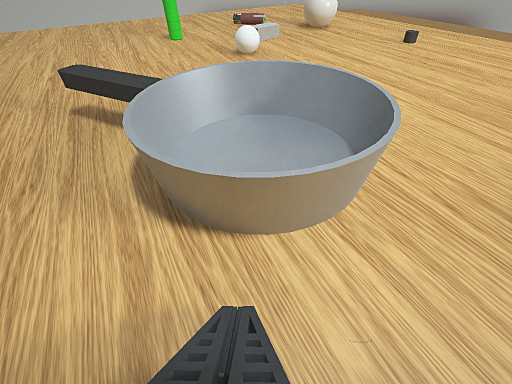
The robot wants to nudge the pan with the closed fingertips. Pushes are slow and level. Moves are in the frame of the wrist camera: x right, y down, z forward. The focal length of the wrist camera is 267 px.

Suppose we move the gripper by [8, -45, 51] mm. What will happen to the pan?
It slides along with almost no turn.

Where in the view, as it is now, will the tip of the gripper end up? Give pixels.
[258, 197]
